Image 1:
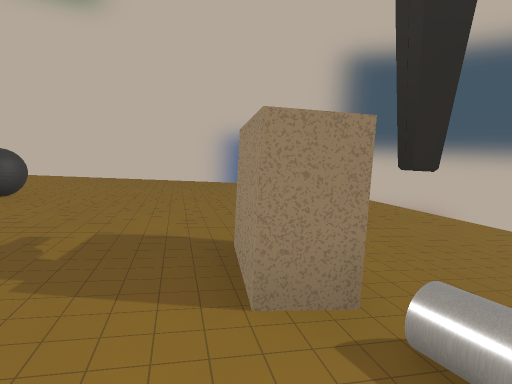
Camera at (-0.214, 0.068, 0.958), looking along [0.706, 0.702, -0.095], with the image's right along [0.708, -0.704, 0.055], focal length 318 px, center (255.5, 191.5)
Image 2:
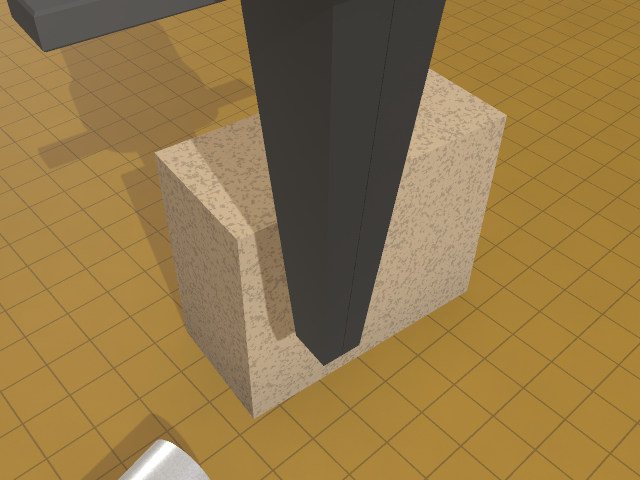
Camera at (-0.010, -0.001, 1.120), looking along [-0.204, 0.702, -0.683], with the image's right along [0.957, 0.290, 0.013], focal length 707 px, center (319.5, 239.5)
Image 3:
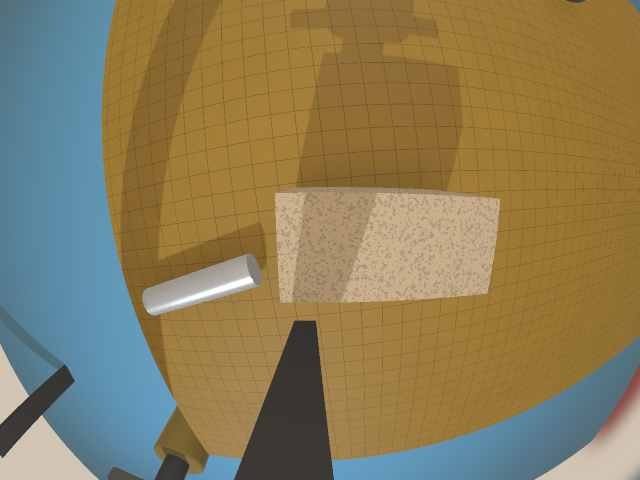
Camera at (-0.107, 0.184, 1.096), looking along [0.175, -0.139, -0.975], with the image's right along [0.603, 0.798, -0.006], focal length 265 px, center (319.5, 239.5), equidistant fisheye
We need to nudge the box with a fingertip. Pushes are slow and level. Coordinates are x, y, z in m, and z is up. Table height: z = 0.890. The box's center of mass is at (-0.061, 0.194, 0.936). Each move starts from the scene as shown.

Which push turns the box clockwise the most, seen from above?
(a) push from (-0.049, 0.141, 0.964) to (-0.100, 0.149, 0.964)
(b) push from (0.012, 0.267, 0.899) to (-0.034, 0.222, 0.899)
(a)

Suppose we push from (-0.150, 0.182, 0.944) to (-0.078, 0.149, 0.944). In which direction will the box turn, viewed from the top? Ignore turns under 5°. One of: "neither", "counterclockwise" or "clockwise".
counterclockwise

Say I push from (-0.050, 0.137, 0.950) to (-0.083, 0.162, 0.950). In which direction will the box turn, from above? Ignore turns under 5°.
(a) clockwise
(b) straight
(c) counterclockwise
a

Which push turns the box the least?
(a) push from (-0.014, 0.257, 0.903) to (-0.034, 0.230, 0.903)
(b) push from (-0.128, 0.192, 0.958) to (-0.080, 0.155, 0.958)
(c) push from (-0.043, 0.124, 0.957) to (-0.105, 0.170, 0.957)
(a)

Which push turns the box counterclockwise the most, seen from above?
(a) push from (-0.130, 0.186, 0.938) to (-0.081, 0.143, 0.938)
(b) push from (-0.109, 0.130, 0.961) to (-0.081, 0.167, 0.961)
(a)
